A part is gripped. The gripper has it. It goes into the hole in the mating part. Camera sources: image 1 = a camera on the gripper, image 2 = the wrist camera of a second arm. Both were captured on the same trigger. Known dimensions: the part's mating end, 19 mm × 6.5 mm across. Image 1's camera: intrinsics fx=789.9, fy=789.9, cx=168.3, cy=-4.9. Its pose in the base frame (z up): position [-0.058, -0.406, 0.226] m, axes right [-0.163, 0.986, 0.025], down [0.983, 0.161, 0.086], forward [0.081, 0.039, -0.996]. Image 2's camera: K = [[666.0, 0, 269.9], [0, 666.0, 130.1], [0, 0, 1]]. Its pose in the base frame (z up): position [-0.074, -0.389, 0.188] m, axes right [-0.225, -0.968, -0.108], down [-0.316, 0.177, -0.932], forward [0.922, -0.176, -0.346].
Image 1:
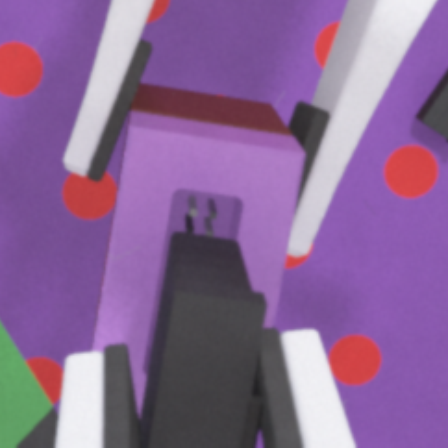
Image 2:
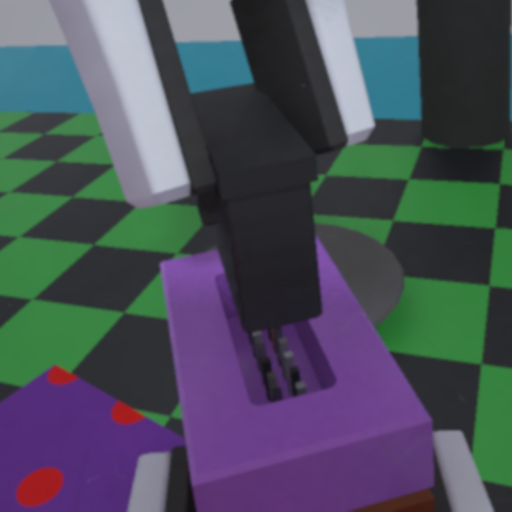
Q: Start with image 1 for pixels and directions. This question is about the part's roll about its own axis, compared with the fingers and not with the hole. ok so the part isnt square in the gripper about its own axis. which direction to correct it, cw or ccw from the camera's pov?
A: ccw
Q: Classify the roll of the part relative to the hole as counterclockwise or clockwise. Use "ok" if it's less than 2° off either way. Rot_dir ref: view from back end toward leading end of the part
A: ok
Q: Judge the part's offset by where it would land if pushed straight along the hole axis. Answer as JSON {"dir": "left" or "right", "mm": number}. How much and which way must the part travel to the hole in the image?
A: {"dir": "right", "mm": 0.8}
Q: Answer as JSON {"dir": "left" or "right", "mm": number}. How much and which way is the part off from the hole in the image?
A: {"dir": "left", "mm": 0.8}
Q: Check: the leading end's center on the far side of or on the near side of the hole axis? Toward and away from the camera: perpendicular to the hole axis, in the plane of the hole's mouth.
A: far side
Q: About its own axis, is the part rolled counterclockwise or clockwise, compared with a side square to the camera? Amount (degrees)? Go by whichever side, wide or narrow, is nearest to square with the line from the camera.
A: 14.9° clockwise
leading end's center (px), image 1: (189, 331)
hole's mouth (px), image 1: (192, 287)
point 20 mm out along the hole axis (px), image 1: (206, 411)
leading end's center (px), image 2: (259, 266)
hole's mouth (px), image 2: (267, 322)
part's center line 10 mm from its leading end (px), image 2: (246, 165)
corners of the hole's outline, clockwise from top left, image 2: (213, 274), (279, 260), (340, 385), (251, 408)
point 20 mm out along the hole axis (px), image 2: (241, 113)
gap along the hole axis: 4.6 mm
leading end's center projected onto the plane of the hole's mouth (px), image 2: (265, 308)
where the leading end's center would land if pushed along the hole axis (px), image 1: (186, 308)
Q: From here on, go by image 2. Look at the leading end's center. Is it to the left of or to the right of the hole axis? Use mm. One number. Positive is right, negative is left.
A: -0.1
